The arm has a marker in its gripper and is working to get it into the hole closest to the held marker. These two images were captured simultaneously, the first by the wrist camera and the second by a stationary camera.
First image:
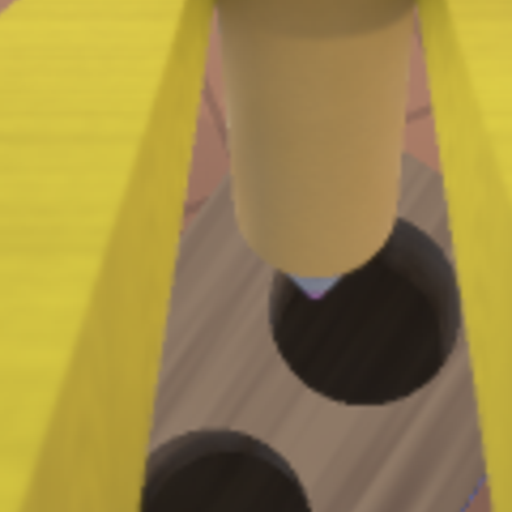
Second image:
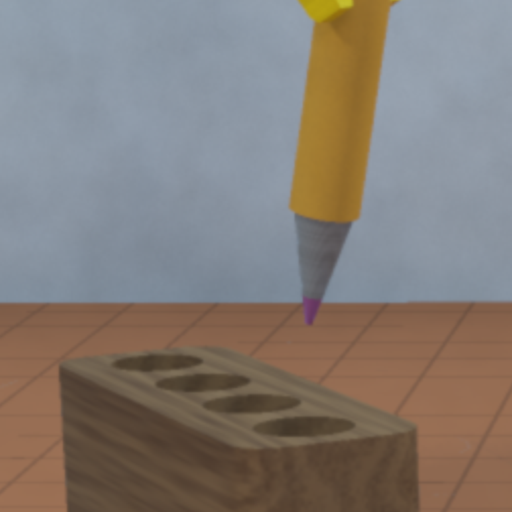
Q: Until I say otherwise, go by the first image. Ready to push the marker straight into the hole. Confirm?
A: No. Tilt the marker's rear end 12° toward the bottom of the picture, pivoting on its lower end. Move the marker 4.9 mm to the right. Then guide it straight in.
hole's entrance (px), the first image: (365, 306)
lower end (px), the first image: (315, 292)
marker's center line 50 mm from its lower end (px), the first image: (315, 45)
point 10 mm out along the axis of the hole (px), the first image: (367, 292)
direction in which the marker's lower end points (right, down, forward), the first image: [0.00, 0.52, 0.85]
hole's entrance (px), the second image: (304, 426)
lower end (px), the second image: (308, 323)
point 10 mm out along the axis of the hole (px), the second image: (302, 374)
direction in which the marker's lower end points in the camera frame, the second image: [-0.17, 0.93, 0.33]
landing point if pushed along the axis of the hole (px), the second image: (312, 421)
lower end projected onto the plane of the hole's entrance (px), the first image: (316, 319)
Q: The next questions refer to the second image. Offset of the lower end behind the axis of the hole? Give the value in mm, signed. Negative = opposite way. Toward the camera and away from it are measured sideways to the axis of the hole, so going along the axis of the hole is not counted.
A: 4.7
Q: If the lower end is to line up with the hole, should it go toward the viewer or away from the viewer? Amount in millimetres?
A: toward, 4.7 mm
